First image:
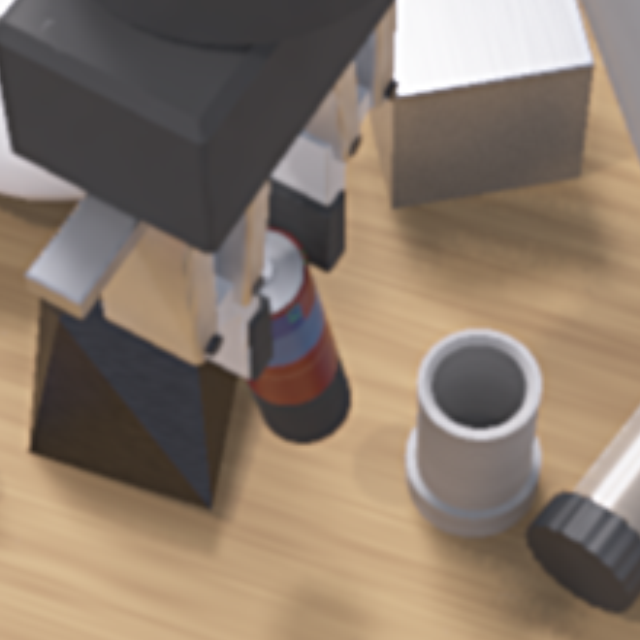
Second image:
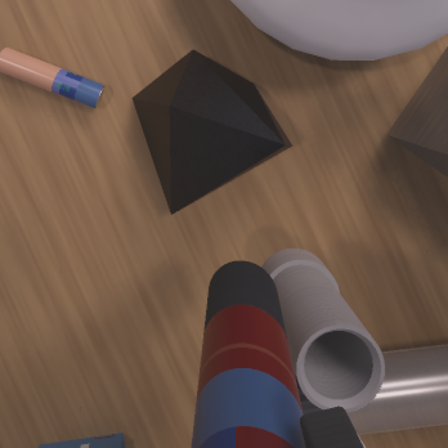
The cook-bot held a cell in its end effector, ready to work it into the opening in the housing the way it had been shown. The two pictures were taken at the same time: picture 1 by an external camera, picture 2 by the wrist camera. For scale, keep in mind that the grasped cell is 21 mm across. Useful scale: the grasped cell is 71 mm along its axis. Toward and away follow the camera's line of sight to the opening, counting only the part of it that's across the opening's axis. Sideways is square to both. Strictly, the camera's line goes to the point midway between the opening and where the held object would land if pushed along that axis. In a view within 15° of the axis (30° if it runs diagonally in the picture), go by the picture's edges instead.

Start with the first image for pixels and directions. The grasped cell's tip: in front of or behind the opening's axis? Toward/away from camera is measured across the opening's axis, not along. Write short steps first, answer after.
The first image: leading end at (306,401), opening at (479,383)
The second image: leading end at (242,294), opening at (340,369)
Let g be the gap along the axis, d the offset away from the first image's camera, and s the offset to the right in the first image
s ≈ -38.6 mm
In the first image it looks -7.0 mm out along the axis: 0.46 g + 0.88 d + 0.05 s = -7.0
In the second image it looks -26.1 mm out along the axis: 0.66 g - 0.17 d + 0.73 s = -26.1
Solving: g = 1.5 mm, d = -6.5 mm
So: In front

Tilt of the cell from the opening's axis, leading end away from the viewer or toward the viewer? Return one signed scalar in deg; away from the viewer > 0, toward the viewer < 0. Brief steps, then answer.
Leading end at (306,401)
50 mm back along its center line: (272,312)
If it were straight, that would be at (303,291)
The difference has a component of 20.1 px toward the viewer
At about 4.21 px/mm, that's 20.1 / 4.21 = 4.8 mm
Its rear end leans asin(4.8 / 50) = 6° that way, so its leading end points away from the viewer
So: 6

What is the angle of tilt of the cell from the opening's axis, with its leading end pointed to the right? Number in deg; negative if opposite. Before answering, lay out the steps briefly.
Leading end at (306,401)
50 mm back along its center line: (272,312)
If it were straight, that would be at (303,291)
The difference has a component of 30.1 px to the left
At about 4.81 px/mm, that's 30.1 / 4.81 = 6.3 mm
Its rear end leans asin(6.3 / 50) = 7° that way, so its leading end points to the right
So: 7
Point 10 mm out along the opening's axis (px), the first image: (481,362)
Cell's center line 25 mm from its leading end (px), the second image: (245,349)
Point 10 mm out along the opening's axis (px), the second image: (355,395)
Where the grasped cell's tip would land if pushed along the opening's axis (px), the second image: (241,291)
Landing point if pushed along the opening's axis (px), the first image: (306,404)
